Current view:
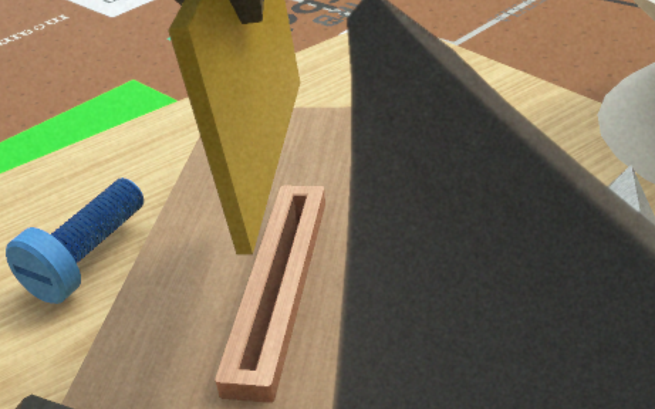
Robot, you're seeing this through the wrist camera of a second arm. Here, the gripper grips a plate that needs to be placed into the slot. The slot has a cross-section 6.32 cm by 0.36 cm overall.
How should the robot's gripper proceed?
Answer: Swing the plate's rear end 5° right, pivoting on its bottom. Move the plate 0.0027 m left and 0.0052 m towards the camera. Then slide it straight in.
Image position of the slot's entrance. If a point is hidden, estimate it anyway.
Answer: [276, 271]
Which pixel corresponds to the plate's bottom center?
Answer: [272, 158]
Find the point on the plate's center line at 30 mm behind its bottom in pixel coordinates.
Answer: [242, 28]
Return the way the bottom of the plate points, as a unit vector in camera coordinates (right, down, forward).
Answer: [0.21, 0.70, 0.68]
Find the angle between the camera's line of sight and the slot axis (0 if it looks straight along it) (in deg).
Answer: 51°
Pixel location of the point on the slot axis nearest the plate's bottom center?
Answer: [262, 173]
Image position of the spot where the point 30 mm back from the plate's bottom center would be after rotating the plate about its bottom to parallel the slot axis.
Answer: [254, 24]
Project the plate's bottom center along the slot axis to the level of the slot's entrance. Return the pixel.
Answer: [285, 255]
